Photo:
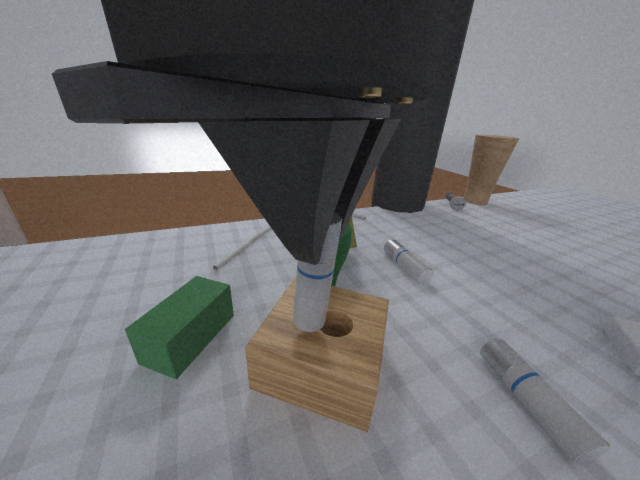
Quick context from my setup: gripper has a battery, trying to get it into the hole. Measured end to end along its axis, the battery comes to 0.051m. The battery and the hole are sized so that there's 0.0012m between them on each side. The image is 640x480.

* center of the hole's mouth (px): (335, 321)
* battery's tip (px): (308, 319)
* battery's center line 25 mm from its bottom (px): (314, 273)
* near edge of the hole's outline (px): (335, 335)
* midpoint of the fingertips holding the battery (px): (319, 251)
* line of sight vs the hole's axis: 46°
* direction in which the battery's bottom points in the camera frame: [-0.11, 0.87, 0.48]
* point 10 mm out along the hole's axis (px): (337, 305)
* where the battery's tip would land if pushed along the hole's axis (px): (308, 330)
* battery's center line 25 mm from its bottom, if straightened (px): (311, 272)
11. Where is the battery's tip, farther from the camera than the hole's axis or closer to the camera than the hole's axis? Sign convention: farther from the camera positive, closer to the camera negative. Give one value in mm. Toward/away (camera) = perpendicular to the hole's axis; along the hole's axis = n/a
-6.5
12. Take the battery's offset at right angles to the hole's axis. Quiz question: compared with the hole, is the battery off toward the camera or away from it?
Toward it
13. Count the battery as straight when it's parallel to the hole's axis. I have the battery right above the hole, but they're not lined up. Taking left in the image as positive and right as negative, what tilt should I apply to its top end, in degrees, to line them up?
3°
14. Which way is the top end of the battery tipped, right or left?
It's tipped right.
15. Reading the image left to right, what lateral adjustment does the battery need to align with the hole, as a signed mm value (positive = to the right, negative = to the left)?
+12.1 mm
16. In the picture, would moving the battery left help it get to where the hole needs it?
No
